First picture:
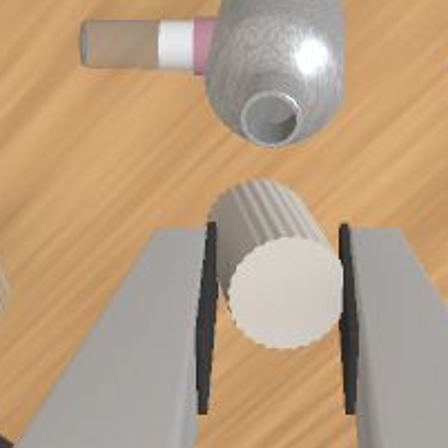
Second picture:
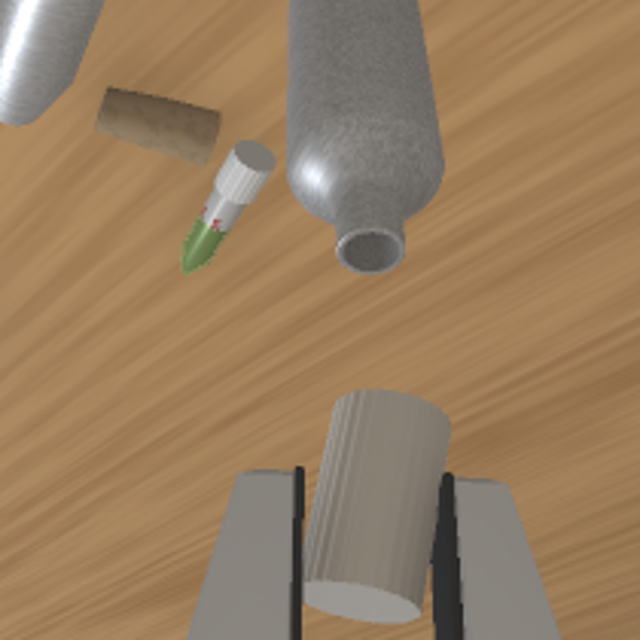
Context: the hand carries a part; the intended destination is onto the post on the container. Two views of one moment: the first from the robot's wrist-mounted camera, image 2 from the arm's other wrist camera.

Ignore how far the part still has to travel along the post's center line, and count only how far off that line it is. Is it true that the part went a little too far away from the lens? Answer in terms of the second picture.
No

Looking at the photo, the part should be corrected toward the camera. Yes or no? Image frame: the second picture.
No

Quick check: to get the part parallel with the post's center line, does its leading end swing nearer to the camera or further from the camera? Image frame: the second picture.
Further

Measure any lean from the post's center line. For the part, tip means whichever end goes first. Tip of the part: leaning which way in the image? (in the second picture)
Right

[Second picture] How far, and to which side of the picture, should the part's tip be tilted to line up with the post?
13° to the left
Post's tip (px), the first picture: (270, 120)
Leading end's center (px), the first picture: (256, 229)
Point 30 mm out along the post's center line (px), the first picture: (264, 190)
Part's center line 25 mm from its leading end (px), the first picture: (285, 287)
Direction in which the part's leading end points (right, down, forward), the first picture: [-0.19, -0.32, 0.93]
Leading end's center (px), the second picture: (392, 419)
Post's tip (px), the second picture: (371, 252)
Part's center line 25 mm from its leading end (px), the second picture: (360, 585)
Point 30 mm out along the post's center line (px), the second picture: (381, 398)
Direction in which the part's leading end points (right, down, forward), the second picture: [0.19, -0.90, 0.38]
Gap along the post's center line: 36.3 mm
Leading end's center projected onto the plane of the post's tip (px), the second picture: (379, 236)
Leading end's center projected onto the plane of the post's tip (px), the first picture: (266, 139)
